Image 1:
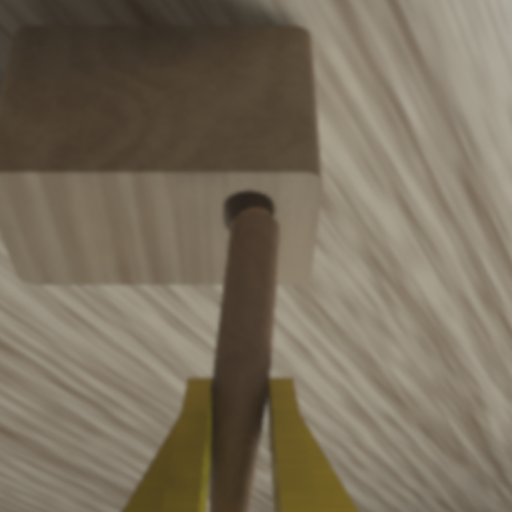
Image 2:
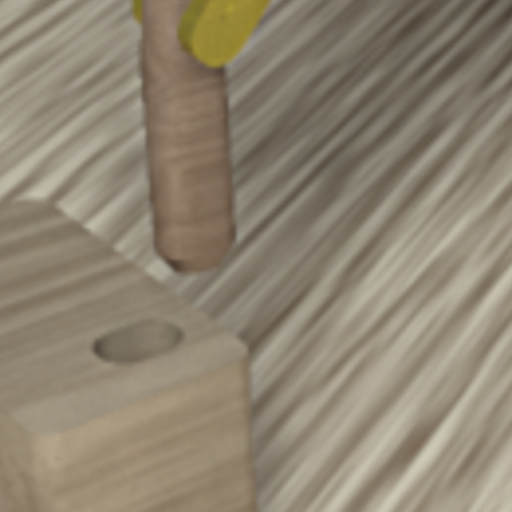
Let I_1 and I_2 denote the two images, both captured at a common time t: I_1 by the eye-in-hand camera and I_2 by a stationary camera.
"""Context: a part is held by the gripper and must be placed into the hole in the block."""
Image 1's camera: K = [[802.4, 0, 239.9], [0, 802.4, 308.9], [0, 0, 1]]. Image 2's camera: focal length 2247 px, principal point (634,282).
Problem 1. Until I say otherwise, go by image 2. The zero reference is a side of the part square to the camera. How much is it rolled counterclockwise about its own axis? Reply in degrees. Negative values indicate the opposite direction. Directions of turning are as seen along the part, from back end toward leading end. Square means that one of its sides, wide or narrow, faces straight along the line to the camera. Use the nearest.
31
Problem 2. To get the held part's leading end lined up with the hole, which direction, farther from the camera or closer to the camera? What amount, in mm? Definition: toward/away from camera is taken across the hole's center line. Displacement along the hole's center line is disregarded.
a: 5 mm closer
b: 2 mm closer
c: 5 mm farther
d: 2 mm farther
a
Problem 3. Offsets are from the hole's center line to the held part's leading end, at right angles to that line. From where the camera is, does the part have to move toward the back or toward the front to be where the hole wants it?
front
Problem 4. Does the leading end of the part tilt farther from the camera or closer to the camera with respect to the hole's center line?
Closer
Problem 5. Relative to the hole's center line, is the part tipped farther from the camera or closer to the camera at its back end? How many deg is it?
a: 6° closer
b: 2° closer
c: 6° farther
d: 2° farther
c
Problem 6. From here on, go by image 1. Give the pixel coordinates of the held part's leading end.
(256,222)
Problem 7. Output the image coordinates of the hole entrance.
(248,214)
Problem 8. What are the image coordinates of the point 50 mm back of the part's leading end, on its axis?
(236,434)
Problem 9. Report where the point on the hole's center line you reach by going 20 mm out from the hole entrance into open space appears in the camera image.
(249,285)
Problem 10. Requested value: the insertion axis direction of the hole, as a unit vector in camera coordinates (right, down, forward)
[0.00, -0.84, 0.54]
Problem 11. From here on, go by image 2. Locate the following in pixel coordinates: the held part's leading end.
(196,264)
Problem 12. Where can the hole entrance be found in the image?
(138,341)
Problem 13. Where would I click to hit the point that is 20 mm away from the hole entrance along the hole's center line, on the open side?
(130,243)
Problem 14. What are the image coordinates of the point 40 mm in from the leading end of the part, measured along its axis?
(181,51)
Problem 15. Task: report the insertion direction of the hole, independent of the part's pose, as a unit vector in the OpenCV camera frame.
[-0.04, 0.86, 0.51]
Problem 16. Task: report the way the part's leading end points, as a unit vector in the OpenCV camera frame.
[-0.02, 0.91, 0.42]
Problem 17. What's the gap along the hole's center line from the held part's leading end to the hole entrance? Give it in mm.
12 mm
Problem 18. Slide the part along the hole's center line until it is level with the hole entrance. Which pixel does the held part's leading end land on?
(200,323)
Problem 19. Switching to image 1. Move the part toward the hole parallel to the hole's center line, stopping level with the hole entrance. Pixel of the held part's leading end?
(256,178)
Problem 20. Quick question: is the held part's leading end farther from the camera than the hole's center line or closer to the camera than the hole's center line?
Closer
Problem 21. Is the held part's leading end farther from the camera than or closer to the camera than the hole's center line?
Closer
